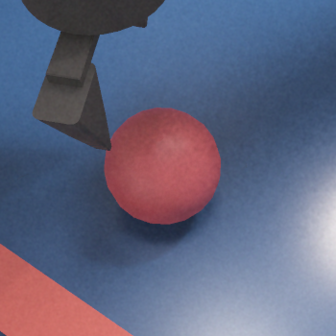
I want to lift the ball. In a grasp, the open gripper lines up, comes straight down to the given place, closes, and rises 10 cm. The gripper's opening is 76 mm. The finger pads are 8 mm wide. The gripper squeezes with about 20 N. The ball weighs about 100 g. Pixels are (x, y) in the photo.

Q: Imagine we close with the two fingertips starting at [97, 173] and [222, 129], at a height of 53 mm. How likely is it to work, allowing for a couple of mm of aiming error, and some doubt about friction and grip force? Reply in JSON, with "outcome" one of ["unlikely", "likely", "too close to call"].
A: {"outcome": "too close to call"}
